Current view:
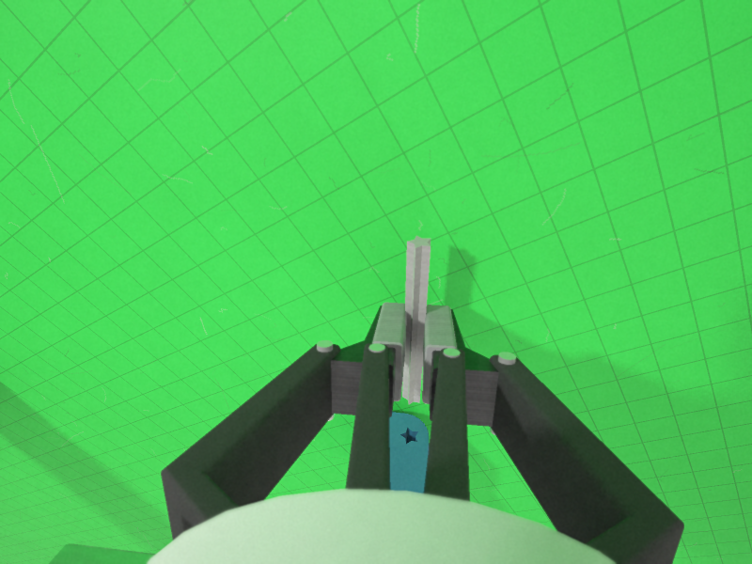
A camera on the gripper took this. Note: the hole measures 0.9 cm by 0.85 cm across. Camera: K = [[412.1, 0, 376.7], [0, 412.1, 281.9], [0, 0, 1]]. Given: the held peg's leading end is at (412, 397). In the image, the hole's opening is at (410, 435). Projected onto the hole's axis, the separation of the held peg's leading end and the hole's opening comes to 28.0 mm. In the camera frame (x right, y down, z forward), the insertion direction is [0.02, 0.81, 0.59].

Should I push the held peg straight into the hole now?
Yes. It's lined up and straight, so push it straight in.

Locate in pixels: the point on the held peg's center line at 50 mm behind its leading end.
(416, 307)

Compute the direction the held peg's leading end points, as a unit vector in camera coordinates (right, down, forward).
[0.02, 0.81, 0.59]

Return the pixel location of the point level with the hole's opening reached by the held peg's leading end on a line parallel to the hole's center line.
(410, 435)

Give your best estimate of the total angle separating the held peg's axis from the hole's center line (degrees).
0°
